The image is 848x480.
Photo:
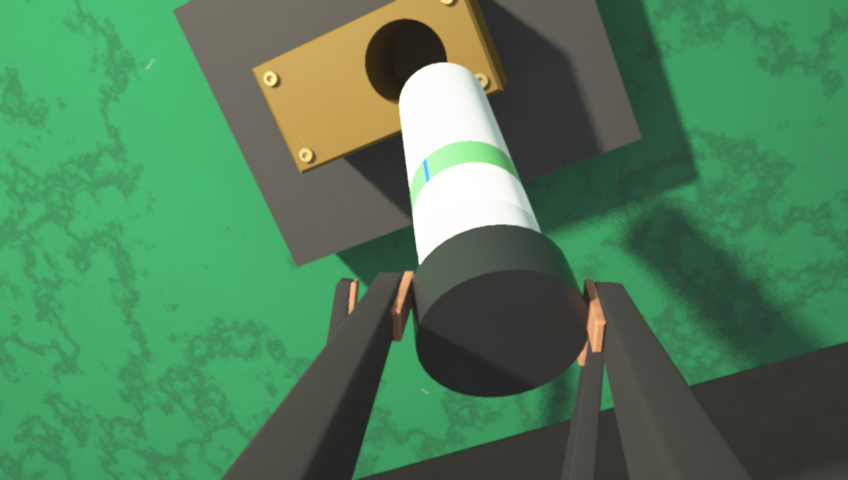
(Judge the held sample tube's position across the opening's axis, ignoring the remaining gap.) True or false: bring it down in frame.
False

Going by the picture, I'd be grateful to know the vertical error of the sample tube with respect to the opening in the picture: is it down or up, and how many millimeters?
Down, 11 mm

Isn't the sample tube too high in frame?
No

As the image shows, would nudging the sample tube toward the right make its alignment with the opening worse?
Yes

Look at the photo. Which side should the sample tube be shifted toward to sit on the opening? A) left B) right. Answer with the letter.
A

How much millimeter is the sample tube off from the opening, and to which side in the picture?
14 mm to the right

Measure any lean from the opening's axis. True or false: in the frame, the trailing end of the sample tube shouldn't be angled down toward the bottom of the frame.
True

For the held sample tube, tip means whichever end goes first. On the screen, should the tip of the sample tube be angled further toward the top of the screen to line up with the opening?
No

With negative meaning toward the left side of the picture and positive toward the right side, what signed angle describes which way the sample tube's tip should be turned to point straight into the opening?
+13.4°

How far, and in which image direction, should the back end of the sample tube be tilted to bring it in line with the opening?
13.4° to the left

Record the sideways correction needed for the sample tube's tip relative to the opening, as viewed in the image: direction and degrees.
Right, 13.4°
